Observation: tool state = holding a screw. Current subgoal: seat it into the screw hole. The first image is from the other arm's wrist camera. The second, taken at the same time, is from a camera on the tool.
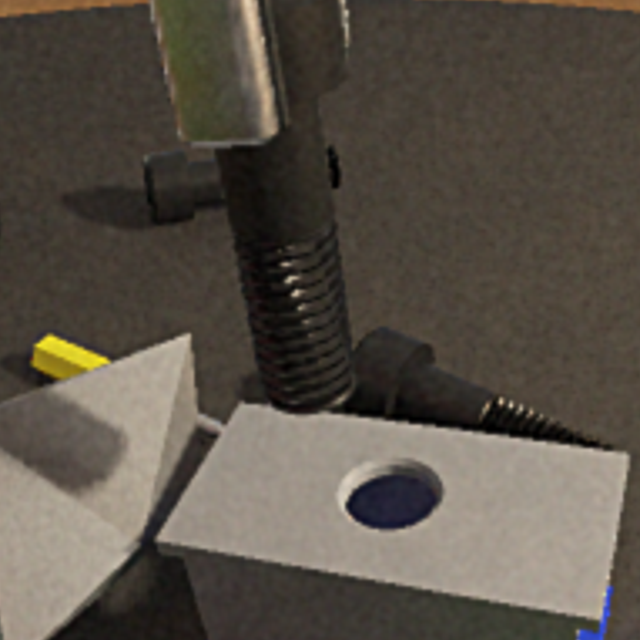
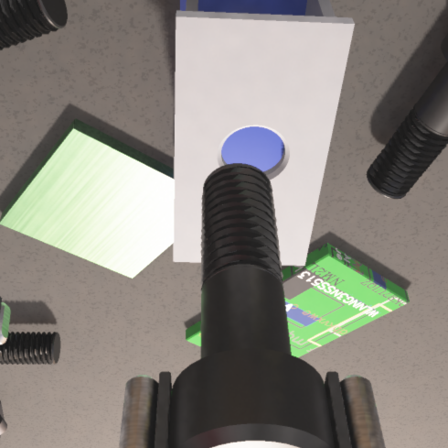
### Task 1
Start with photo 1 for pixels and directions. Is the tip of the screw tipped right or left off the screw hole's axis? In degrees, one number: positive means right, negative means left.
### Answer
0
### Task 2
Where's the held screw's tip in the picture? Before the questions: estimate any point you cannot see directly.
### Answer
x=309, y=387
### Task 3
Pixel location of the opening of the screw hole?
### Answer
x=390, y=492
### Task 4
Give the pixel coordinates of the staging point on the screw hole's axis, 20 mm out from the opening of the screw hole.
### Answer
x=382, y=404
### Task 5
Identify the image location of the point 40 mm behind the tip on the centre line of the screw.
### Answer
x=272, y=162
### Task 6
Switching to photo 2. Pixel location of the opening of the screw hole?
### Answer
x=253, y=155
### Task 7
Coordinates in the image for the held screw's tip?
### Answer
x=236, y=189
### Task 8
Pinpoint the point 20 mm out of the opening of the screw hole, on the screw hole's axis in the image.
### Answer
x=257, y=204
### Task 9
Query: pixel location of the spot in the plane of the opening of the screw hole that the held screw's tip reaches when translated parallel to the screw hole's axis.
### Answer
x=233, y=123
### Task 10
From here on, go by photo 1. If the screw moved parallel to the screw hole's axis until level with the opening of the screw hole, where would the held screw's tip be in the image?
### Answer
x=327, y=506
